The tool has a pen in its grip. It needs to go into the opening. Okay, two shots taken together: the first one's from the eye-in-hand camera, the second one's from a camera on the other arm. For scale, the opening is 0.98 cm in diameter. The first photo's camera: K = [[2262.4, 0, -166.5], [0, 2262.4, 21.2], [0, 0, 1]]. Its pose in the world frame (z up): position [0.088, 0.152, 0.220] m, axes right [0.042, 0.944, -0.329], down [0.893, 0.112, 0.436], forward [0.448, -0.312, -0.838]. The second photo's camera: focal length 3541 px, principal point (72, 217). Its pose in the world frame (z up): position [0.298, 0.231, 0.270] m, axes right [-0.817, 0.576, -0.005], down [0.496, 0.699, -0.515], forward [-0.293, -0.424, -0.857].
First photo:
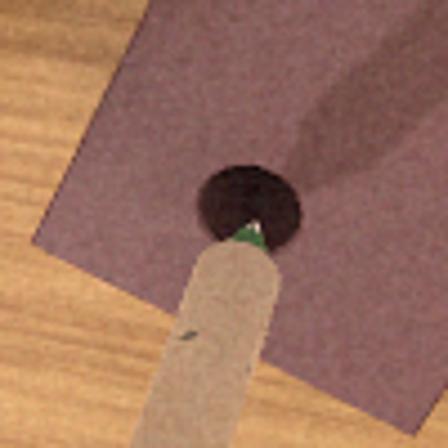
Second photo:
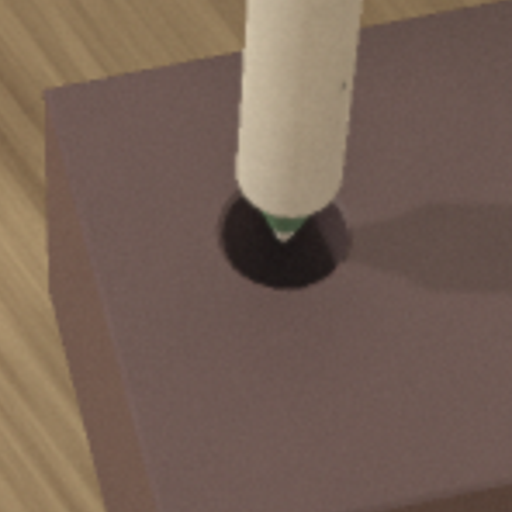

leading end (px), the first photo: (254, 224)
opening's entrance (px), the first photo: (249, 211)
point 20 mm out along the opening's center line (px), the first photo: (210, 325)
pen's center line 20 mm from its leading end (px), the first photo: (215, 340)
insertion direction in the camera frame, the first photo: [0.33, -0.44, 0.84]
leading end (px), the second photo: (283, 236)
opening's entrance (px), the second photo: (285, 232)
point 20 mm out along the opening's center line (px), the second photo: (297, 92)
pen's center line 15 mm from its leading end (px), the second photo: (292, 133)
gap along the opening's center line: 1 mm
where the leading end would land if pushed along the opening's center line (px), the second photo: (283, 243)
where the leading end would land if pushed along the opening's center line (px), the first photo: (256, 219)

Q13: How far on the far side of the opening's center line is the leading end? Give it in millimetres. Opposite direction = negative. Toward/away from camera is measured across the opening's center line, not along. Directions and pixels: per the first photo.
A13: 1

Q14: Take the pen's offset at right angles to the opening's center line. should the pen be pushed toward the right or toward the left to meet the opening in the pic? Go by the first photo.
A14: toward the left

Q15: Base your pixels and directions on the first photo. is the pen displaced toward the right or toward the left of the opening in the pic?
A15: toward the right

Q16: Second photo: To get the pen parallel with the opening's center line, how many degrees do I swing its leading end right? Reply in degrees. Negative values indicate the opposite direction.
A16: 0.0
